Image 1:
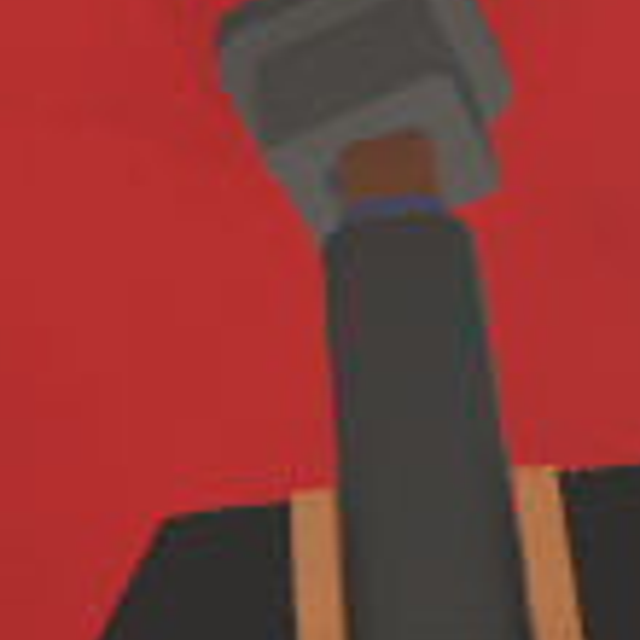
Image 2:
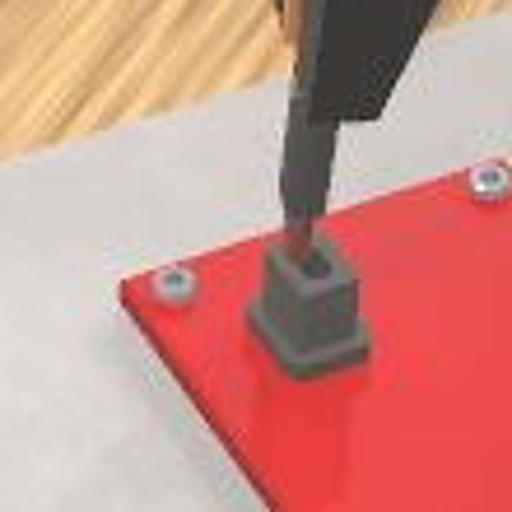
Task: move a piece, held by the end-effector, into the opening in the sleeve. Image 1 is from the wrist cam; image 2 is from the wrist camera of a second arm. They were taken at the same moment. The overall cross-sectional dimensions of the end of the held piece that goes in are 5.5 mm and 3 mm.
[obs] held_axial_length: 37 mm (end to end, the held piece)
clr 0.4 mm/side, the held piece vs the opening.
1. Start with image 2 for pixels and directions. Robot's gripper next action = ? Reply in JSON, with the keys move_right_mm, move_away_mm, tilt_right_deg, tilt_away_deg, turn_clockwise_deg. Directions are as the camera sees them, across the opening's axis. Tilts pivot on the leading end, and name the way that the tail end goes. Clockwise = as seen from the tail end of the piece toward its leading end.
{"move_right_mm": 2.1, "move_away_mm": 0.4, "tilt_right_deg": -4, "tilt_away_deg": 3, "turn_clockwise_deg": -18}
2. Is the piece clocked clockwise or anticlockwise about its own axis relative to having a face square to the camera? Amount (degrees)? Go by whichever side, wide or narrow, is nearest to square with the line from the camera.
Unclear from this view: probably between 8° anticlockwise and 45° anticlockwise. I'd look again from closer, or from another side.
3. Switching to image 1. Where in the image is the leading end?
(387, 158)
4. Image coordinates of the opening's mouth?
(384, 169)
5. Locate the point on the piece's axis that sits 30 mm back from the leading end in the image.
(431, 567)
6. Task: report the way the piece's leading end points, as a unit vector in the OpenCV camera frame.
[0.01, -0.63, 0.78]
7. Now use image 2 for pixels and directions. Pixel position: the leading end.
(294, 249)
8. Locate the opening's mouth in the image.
(311, 262)
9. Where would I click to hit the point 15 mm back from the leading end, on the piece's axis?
(308, 155)
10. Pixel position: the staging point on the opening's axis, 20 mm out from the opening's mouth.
(319, 131)
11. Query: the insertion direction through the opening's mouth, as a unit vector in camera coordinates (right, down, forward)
[-0.01, 0.68, 0.73]
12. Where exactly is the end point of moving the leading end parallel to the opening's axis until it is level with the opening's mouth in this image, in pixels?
(294, 264)
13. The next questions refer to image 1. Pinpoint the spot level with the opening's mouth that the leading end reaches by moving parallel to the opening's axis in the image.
(381, 134)
